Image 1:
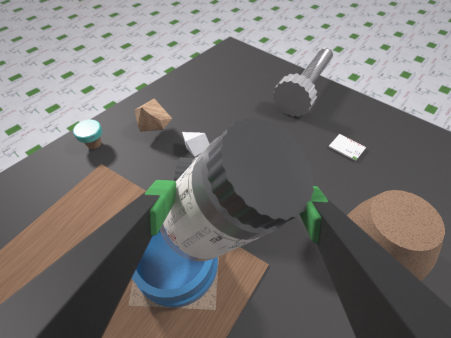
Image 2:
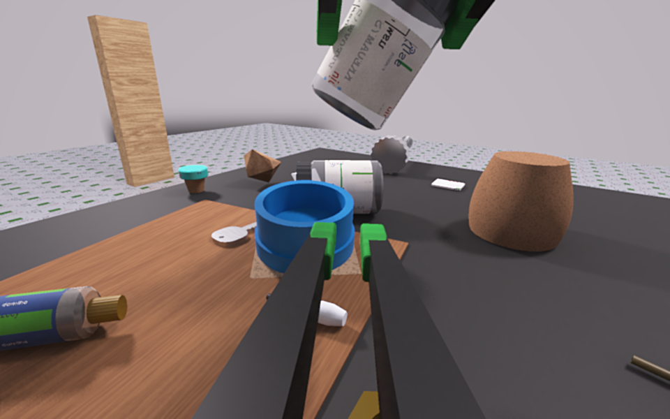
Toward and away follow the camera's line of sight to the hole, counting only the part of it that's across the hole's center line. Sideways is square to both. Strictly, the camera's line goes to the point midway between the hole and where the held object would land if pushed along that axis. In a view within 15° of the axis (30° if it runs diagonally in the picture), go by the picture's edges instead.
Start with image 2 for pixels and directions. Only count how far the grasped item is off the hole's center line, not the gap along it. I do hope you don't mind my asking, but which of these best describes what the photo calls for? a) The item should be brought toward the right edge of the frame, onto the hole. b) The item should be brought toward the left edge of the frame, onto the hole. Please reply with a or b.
b
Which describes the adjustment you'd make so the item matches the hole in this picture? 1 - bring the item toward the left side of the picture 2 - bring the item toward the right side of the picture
1
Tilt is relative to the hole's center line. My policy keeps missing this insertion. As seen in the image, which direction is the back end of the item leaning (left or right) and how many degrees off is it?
Right, 29 degrees
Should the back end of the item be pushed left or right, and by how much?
Left, 29°
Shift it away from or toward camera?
Toward
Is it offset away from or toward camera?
Away
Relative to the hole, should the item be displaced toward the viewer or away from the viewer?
Toward the viewer
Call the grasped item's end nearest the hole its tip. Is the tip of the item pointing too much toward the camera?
Yes
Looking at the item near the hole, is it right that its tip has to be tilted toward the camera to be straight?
No
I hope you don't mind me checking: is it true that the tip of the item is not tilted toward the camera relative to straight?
No
